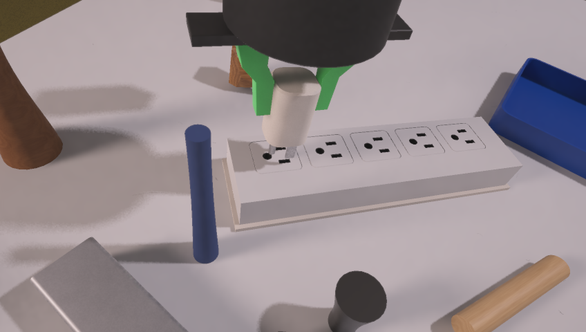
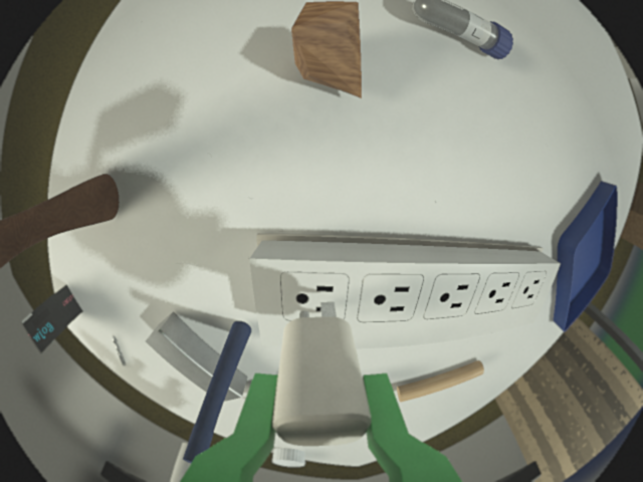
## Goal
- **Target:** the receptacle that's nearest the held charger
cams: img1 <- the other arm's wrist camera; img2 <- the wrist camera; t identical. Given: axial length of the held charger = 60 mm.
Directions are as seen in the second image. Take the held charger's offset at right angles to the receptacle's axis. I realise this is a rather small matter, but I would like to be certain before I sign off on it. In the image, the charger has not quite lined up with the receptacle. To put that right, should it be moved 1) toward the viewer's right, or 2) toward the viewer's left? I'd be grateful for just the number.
2

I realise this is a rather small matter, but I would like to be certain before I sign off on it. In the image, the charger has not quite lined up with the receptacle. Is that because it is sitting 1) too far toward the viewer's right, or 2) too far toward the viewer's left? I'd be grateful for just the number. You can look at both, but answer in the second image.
1

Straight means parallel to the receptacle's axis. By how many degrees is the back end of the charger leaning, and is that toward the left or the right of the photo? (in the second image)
2°, toward the right.

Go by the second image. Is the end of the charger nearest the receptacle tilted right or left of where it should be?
left

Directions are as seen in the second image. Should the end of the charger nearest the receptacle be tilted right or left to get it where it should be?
right

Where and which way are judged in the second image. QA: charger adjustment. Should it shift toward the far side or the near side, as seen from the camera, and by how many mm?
Near side, 3.4 mm

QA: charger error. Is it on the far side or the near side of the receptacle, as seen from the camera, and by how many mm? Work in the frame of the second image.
Far side, 3.4 mm

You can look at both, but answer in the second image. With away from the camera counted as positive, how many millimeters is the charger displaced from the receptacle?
3.4 mm
